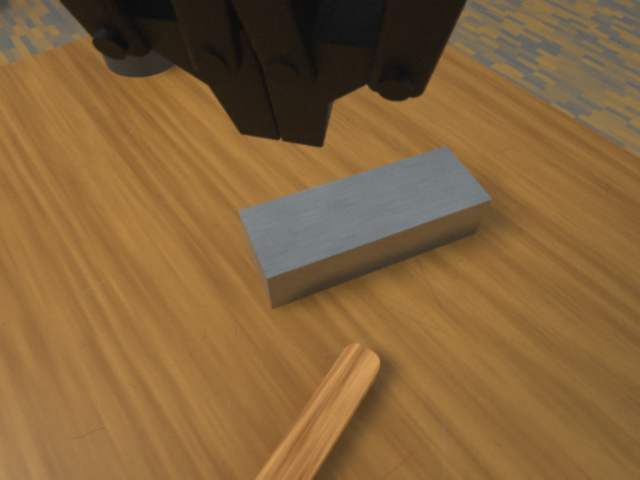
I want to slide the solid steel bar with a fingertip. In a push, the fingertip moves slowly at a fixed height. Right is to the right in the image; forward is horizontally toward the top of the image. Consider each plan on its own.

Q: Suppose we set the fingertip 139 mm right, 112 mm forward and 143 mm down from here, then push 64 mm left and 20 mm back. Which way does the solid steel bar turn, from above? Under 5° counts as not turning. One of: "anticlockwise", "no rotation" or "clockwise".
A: no rotation

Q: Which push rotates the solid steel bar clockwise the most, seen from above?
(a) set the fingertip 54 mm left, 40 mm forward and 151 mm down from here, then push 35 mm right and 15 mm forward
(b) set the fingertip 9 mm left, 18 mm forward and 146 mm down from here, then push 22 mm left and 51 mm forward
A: (b)
